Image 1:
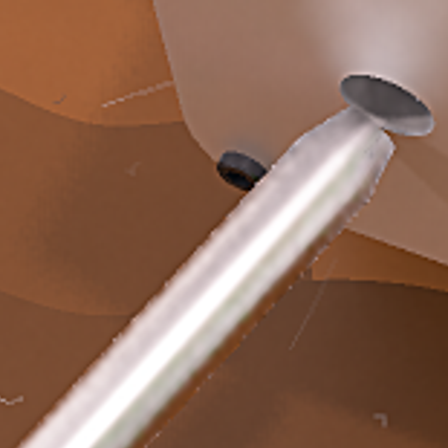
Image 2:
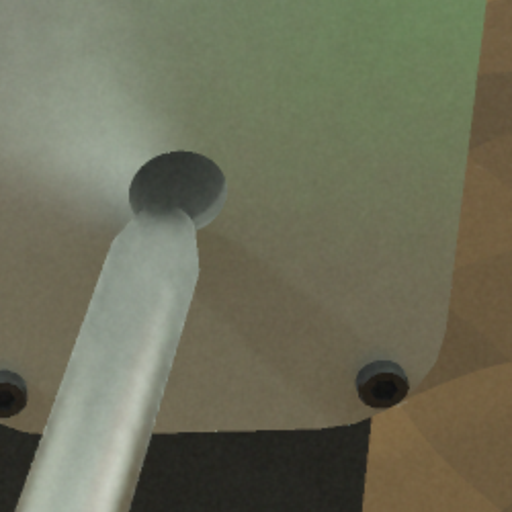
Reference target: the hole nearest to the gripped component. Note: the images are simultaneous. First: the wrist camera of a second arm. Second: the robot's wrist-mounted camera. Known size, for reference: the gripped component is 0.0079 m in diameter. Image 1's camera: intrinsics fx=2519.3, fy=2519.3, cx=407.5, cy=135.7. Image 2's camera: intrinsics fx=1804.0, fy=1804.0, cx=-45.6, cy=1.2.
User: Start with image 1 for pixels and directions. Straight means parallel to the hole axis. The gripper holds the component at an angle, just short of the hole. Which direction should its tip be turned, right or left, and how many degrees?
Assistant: Left, 15.6 degrees
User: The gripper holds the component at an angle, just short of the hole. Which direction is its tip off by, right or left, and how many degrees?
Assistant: Right, 15.6 degrees
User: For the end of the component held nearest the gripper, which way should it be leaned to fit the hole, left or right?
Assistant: right
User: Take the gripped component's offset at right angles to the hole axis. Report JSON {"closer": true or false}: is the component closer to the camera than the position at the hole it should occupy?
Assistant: {"closer": false}
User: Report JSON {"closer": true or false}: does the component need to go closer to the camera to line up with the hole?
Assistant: {"closer": true}
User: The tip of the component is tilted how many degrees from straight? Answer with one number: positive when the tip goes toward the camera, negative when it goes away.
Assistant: +12.9°
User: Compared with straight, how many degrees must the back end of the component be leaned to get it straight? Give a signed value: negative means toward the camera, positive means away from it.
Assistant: -12.9°
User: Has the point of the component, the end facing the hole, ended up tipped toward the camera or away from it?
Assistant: Toward the camera
